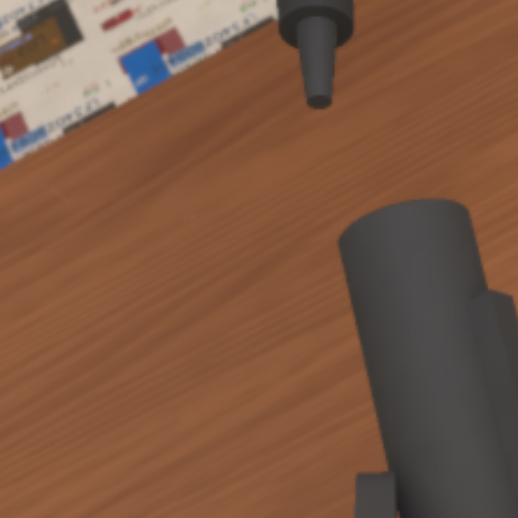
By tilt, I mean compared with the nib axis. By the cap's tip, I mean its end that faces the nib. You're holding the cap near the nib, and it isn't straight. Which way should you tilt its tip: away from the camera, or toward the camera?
away
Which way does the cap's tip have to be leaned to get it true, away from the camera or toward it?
Away
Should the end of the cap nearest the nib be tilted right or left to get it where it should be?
right
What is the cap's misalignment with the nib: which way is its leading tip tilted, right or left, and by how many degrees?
Left, 9 degrees
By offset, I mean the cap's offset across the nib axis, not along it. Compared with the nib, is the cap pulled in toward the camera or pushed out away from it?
Pulled in
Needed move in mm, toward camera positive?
-5.0 mm
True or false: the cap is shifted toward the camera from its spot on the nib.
True
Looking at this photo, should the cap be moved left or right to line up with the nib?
It should be moved left.
